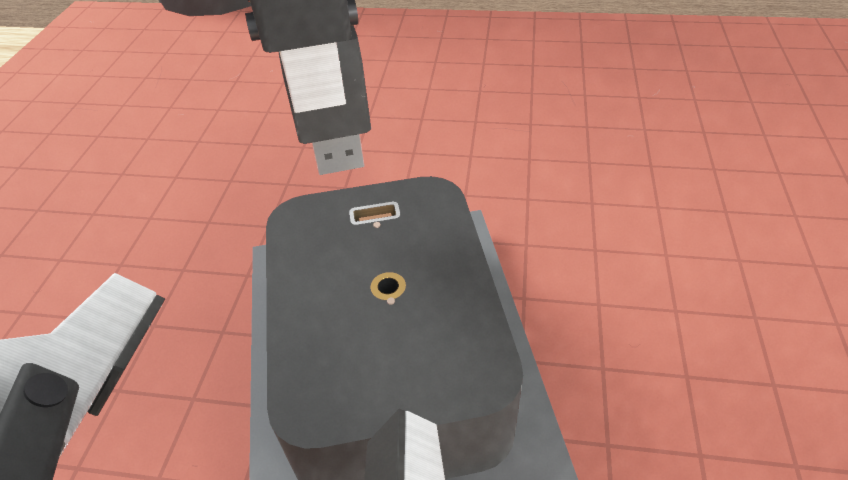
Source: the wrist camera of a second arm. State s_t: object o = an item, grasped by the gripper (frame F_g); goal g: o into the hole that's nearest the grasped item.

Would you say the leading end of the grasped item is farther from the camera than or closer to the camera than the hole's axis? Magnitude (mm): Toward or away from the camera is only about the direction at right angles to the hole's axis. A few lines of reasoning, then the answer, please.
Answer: Lower end at (340, 166), hole at (374, 213)
Gap along the axis ≈ 24.6 mm
Pushed straight in, it lands at (353, 231)
Its miss has a component of 15.0 px closer to the camera
Scale that way ≈ 2.38 px/mm
Offset = 15.0 / 2.38 = 6.3 mm
Answer: 6.3 mm closer
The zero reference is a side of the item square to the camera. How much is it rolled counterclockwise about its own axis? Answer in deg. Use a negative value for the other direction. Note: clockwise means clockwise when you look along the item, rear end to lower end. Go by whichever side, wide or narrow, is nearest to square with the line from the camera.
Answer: 1
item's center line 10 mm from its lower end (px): (335, 135)
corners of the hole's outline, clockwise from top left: (353, 210), (394, 204), (396, 215), (354, 222)
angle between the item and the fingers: 0°
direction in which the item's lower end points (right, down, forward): [0.05, 0.68, 0.73]
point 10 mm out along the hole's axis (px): (371, 188)
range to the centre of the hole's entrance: 18.3 cm
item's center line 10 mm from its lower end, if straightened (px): (335, 135)
